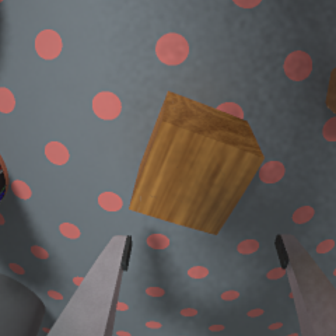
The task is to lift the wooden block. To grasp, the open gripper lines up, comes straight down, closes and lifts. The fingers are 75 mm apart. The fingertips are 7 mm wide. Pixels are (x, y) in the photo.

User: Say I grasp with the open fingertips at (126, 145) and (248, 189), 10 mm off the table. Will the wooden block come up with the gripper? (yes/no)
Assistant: yes
